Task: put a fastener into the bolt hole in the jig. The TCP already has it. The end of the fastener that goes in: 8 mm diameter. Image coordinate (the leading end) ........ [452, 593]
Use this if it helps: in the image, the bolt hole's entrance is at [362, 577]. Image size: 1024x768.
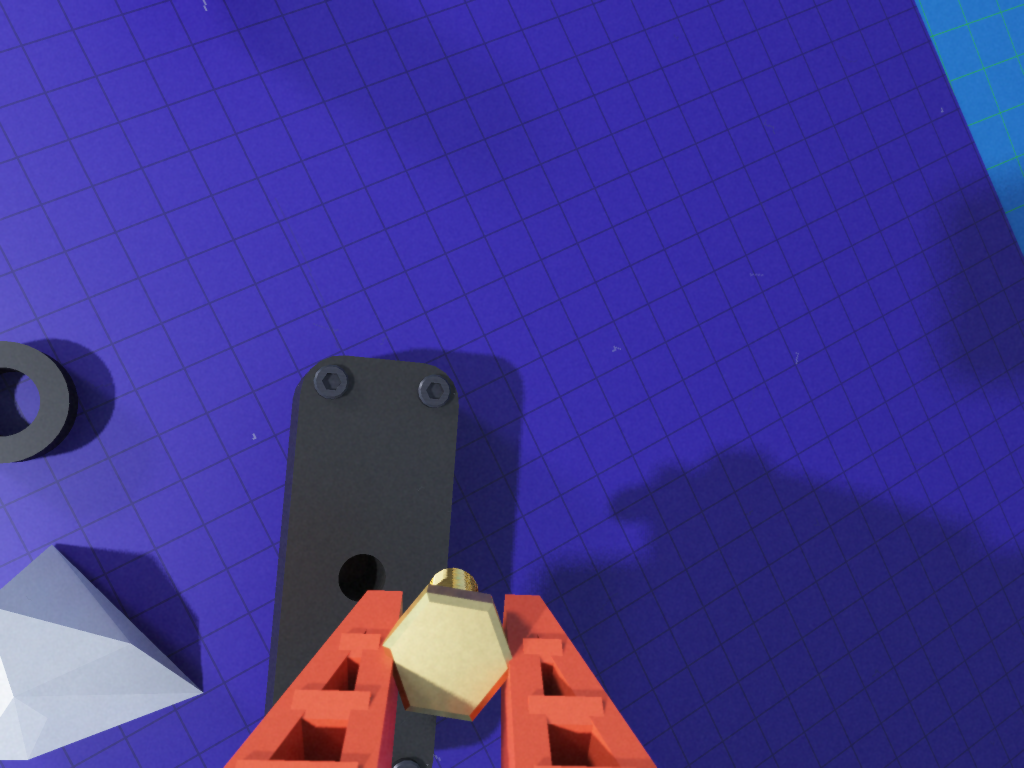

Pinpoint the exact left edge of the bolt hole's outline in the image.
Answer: [338, 578]

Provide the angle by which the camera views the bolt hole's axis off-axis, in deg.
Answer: 11

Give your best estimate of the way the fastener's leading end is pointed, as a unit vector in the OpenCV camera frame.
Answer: [-0.06, 0.07, 1.00]

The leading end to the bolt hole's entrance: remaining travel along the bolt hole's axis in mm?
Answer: Can't tell exactly when looking along the axis: roughly 34 to 52 mm. A look from the side would settle it.

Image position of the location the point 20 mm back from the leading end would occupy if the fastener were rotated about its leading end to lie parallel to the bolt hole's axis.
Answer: [488, 617]

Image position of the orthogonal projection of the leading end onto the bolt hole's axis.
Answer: [397, 615]

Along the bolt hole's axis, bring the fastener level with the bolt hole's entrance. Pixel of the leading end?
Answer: [406, 560]

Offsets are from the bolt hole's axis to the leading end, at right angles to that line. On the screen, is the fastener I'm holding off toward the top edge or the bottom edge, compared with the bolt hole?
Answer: top

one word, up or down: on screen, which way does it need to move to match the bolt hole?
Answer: down

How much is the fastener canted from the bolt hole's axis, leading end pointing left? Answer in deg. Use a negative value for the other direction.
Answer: -14

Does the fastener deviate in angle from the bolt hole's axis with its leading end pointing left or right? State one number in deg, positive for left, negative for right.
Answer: -14
